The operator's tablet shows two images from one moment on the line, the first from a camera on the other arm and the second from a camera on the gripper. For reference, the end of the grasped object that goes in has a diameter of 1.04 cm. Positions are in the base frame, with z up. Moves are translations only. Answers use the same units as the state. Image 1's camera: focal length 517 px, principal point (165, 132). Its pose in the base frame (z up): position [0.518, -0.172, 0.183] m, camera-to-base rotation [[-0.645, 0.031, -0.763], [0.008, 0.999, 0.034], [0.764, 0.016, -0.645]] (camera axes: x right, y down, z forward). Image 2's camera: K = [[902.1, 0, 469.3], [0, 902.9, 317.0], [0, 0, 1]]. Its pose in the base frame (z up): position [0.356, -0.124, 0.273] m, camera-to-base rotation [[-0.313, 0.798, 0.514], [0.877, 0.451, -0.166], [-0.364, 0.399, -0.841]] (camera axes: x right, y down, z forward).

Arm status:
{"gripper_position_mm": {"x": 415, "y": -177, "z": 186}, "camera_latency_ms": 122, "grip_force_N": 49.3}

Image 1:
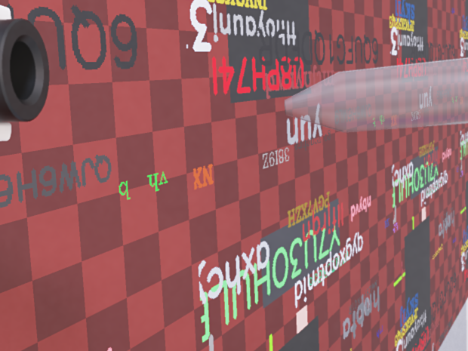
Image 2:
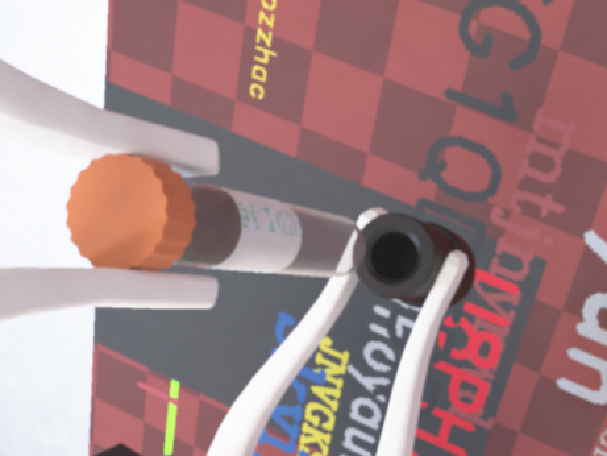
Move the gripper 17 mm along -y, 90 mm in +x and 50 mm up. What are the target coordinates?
{"x": 505, "y": -194, "z": 236}

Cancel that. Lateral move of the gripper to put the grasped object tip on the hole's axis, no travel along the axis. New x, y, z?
{"x": 415, "y": -185, "z": 186}
